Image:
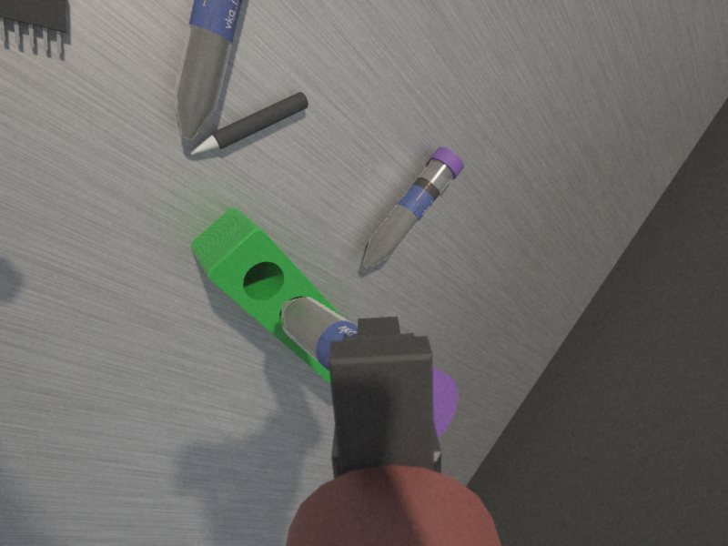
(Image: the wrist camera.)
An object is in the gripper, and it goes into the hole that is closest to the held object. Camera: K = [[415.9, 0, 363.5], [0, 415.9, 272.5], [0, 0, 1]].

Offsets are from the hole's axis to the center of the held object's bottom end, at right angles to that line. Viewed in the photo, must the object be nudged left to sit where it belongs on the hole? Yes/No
Yes
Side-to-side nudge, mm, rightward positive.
-1.1 mm
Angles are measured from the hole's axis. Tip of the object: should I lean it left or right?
Right.
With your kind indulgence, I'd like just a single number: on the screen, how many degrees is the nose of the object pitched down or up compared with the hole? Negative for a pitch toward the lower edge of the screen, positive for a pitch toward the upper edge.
-7°
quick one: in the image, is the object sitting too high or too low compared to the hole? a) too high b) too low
b
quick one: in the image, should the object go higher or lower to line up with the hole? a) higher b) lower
a
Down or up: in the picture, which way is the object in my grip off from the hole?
down
